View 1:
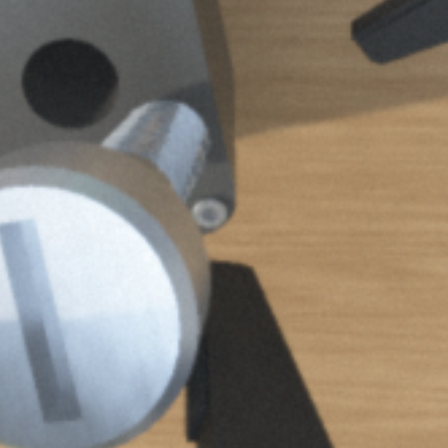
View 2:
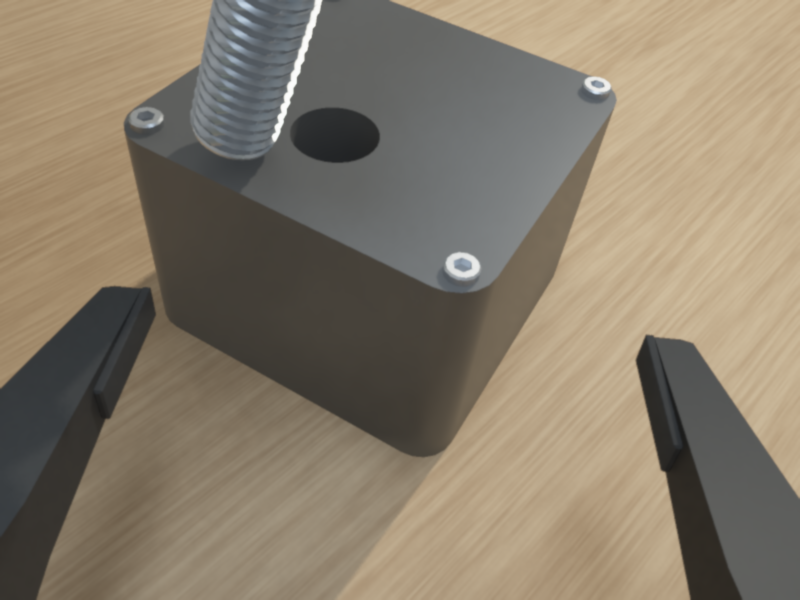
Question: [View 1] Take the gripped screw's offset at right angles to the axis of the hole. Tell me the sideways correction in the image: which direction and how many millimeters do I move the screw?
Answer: Left, 18.6 mm

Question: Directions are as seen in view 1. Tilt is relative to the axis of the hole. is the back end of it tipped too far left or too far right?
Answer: left

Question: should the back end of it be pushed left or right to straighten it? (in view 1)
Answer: right

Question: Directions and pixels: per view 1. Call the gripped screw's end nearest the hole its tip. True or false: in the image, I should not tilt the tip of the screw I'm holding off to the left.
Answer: False

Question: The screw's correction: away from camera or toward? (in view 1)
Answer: Toward the camera.

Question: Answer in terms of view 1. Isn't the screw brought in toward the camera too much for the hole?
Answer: No

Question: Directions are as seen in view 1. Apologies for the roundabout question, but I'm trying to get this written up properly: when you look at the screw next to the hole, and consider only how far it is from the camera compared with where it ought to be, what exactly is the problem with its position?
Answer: It's too far from the camera

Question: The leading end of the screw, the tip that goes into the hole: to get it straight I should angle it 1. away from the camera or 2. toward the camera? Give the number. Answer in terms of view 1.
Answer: 2

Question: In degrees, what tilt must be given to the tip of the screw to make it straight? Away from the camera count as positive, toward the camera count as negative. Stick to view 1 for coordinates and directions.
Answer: -15°
